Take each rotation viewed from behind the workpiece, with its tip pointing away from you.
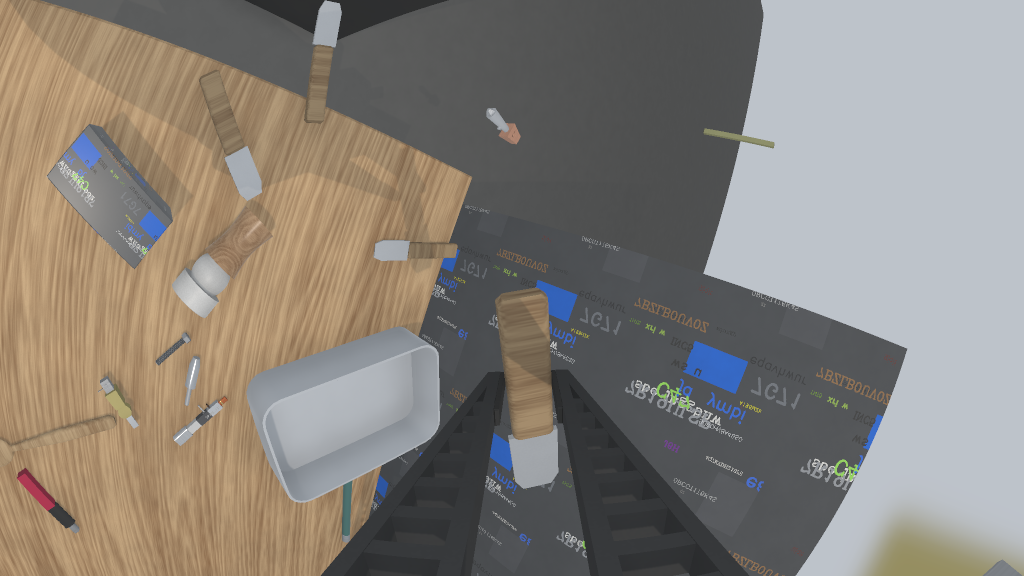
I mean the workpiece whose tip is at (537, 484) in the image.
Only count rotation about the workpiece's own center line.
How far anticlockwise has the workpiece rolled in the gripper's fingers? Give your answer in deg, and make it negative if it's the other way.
12

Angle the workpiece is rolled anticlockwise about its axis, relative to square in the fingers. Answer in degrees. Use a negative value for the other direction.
12

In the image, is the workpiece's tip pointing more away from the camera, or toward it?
Away
